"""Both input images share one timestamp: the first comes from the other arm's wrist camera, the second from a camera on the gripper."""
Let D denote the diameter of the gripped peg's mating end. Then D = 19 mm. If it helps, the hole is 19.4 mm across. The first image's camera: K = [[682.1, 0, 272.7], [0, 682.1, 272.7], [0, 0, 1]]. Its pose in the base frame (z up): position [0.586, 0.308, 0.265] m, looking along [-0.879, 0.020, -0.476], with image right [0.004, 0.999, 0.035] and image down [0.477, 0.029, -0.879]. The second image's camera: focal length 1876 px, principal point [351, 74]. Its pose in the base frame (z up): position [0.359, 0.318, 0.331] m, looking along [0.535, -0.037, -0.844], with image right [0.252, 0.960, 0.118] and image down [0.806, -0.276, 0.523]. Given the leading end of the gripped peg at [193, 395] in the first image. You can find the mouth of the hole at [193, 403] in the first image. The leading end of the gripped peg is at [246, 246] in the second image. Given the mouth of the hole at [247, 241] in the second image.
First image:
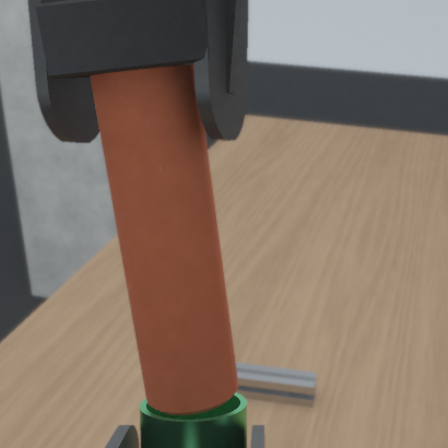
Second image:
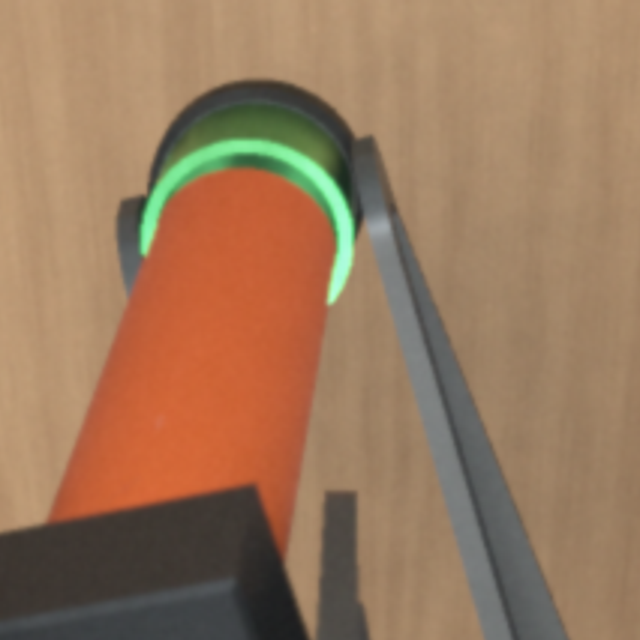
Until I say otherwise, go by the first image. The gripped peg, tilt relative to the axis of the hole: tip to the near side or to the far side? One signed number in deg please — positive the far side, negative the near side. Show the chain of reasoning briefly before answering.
If it were straight, the gripped peg would be seen about 72° from end-on
It's seen about 64° from end-on
Its tail end leans 72 - 64 = 8° to the near side, so its tip points to the far side
Final answer: 8
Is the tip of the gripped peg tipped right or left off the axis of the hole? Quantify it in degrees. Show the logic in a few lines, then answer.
Tip at [193, 395]
50 mm back along its center line: [156, 151]
If it were straight, that would be at [189, 149]
The difference has a component of 32.5 px left
At about 5.29 px/mm, that's 32.5 / 5.29 = 6.1 mm
Its tail end leans asin(6.1 / 50) = 7° that way, so its tip points right
Final answer: 7° right
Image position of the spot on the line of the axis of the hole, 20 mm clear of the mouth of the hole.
[192, 307]
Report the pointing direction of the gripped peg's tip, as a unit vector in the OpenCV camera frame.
[0.11, 0.95, 0.28]
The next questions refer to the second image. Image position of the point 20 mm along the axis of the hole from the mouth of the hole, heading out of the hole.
[233, 305]
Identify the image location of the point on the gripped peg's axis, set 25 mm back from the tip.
[212, 372]
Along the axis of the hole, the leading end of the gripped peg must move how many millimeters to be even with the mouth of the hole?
1.7 mm
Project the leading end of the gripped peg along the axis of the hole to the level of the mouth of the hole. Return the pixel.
[247, 241]
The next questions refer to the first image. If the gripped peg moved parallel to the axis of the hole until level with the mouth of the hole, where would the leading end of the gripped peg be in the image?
[193, 403]
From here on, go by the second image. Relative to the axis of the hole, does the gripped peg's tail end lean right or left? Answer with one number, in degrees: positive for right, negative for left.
-1
